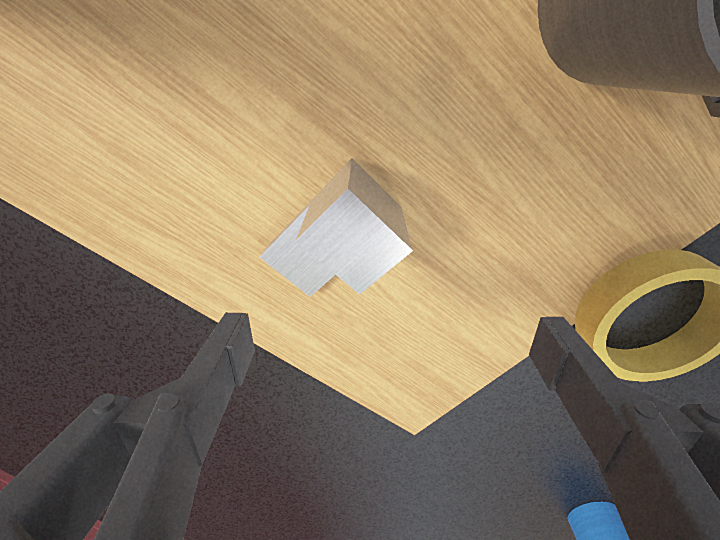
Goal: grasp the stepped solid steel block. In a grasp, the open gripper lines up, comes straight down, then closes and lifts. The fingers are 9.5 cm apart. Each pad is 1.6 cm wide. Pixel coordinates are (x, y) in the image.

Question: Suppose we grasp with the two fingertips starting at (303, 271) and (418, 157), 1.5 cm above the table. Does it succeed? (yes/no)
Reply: yes
